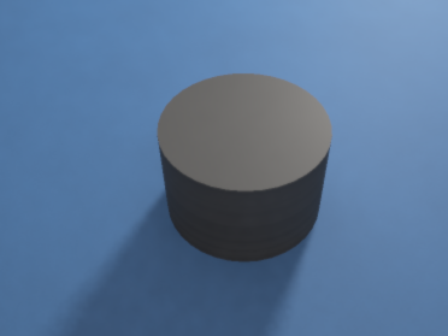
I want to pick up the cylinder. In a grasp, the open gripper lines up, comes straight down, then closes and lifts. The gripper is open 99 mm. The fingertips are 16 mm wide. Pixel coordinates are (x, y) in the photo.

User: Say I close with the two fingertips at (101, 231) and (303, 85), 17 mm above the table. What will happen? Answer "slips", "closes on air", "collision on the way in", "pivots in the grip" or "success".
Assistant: success
